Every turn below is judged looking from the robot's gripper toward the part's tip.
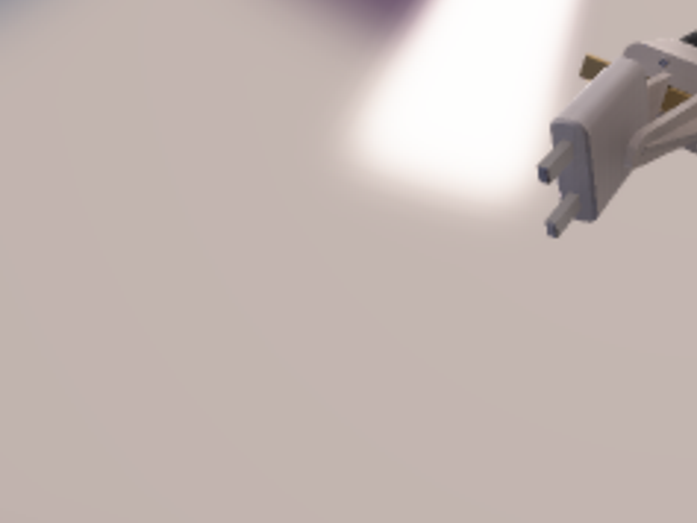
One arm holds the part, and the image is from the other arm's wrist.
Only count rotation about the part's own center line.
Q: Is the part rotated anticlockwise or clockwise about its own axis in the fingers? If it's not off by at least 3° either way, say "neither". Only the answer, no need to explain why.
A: Clockwise
